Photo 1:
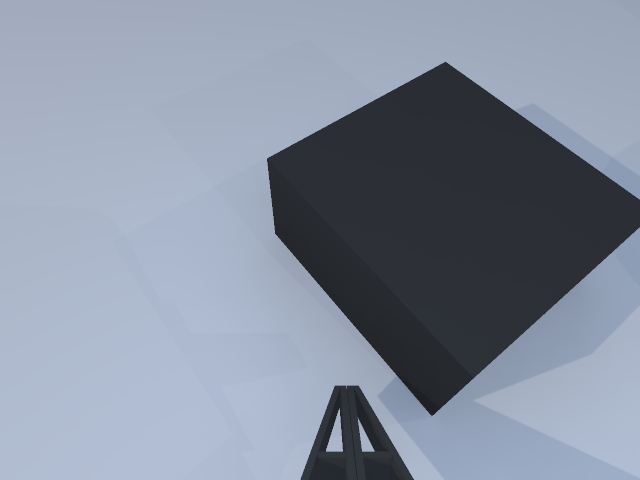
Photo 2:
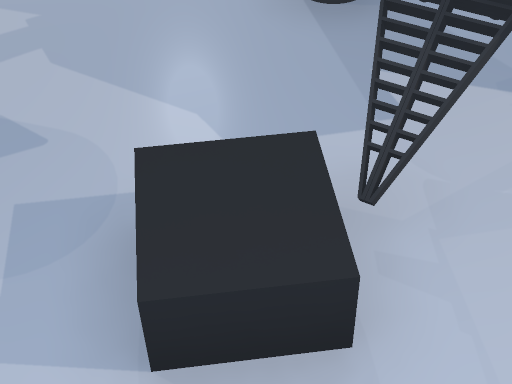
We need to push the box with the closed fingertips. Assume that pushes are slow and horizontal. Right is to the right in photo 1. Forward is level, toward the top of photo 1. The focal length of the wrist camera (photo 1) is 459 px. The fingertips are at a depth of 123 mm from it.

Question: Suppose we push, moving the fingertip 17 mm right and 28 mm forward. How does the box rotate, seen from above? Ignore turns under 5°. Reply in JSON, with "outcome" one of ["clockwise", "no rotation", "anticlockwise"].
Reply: {"outcome": "no rotation"}
